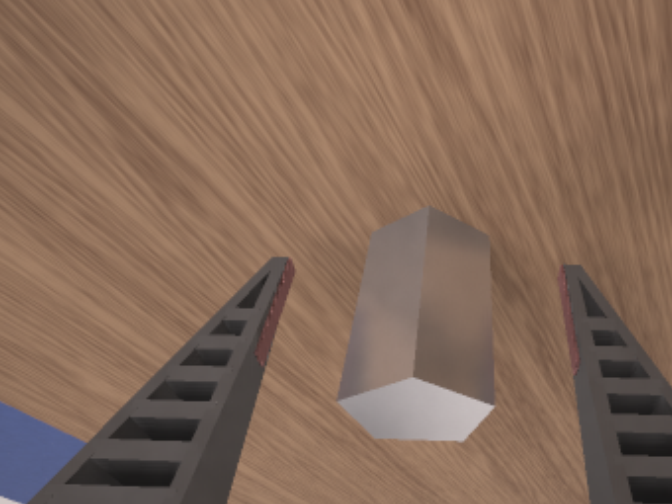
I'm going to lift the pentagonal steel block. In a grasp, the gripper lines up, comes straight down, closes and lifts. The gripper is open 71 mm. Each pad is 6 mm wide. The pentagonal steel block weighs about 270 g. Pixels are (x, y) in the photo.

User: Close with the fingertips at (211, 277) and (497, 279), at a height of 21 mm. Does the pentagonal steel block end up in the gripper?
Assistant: No
